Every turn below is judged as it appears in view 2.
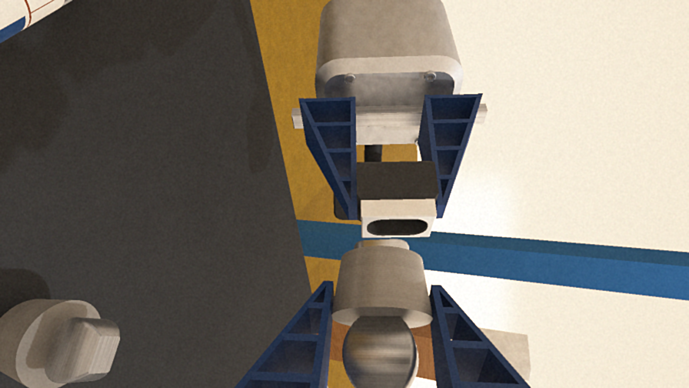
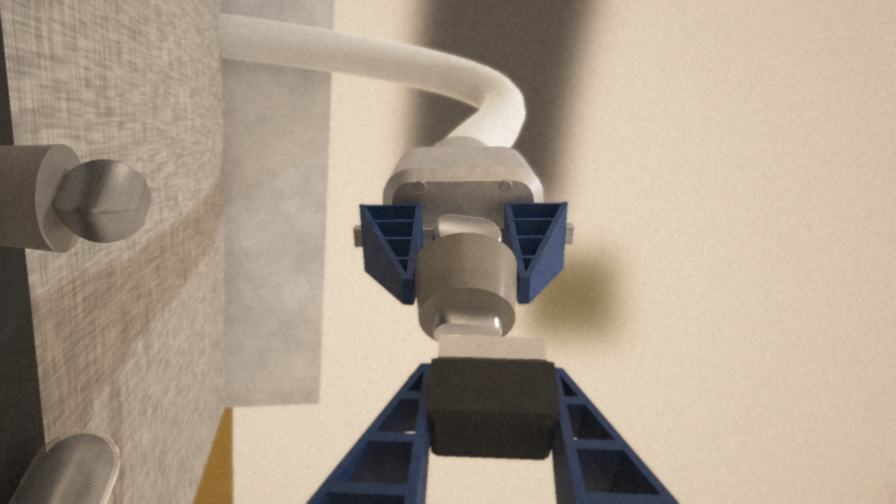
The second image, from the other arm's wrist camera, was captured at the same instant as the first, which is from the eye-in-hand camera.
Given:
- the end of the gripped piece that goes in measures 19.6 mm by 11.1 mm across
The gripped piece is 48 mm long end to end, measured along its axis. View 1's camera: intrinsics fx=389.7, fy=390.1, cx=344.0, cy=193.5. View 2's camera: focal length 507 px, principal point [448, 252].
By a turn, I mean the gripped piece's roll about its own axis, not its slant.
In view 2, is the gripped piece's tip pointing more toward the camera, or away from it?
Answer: Toward

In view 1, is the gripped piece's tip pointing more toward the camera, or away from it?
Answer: Away

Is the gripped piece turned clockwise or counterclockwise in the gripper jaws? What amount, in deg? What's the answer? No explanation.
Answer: Clockwise, 9.6 degrees
